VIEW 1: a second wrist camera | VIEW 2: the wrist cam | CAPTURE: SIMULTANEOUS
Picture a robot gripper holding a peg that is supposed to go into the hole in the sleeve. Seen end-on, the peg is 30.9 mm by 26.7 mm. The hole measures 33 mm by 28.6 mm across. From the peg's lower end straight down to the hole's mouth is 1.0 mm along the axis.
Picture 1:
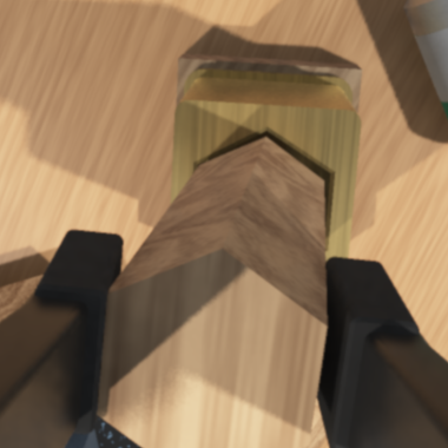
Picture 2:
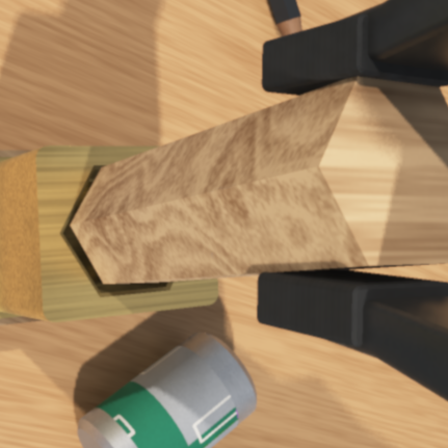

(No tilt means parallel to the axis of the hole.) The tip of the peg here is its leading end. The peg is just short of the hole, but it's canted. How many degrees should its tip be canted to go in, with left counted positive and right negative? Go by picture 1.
+2.9°

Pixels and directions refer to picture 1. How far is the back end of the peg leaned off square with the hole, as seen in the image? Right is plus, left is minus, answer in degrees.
-2.9°

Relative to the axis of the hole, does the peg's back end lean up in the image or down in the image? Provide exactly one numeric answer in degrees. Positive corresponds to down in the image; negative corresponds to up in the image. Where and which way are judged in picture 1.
-1.4

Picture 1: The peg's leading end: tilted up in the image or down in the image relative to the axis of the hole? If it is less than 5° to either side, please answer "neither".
neither

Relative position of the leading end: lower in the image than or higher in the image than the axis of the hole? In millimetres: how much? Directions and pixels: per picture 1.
0 mm

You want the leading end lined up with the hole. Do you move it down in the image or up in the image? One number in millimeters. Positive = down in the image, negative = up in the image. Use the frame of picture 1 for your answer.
0

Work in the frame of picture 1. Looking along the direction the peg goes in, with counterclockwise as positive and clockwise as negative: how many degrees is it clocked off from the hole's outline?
-3.1°

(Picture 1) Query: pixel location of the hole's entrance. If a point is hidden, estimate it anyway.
[261, 206]

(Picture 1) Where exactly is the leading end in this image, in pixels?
[257, 207]

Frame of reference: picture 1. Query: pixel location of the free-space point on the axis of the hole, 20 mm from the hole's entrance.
[260, 230]

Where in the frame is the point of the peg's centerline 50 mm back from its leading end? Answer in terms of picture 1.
[237, 271]

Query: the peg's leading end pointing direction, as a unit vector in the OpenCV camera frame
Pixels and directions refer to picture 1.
[0.11, -0.23, 0.97]

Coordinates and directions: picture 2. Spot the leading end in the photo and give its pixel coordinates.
[133, 225]

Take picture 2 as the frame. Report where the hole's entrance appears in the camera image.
[132, 229]

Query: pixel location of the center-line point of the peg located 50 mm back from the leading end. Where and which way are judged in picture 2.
[245, 203]

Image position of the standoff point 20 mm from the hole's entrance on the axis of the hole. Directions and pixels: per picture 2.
[169, 226]

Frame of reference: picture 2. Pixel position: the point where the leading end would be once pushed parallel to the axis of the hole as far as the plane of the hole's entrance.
[132, 225]

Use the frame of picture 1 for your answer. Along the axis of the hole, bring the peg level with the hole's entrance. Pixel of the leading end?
[257, 206]
